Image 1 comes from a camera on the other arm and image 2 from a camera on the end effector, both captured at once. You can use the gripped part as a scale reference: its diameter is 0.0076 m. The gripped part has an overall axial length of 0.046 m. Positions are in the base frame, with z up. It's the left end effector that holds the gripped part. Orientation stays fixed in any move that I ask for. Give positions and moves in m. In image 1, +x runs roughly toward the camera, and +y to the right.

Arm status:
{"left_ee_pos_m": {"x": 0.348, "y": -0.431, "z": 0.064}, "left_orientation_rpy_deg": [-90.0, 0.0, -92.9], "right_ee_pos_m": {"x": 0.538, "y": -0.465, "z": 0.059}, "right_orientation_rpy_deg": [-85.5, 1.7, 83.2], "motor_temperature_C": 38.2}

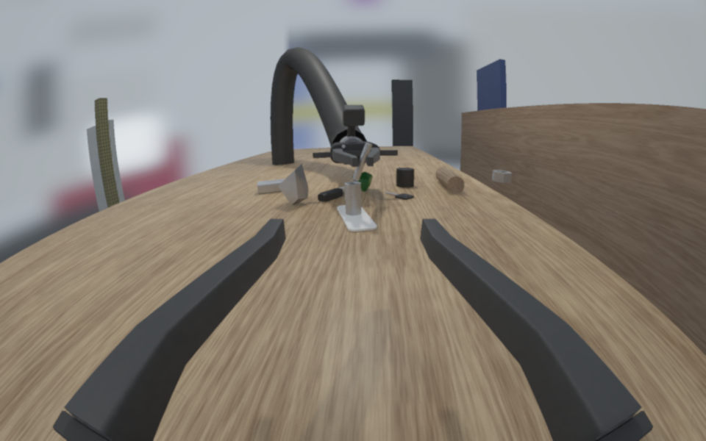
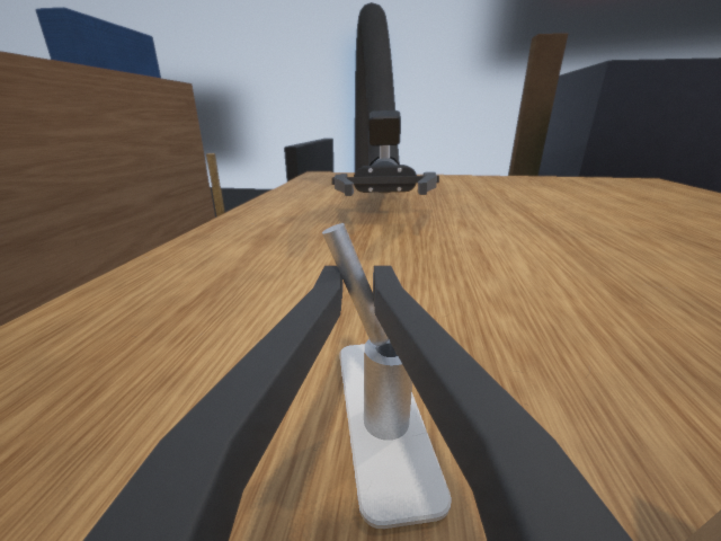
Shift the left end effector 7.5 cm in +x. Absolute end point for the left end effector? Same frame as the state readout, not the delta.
{"x": 0.423, "y": -0.431, "z": 0.064}
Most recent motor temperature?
38.2 C
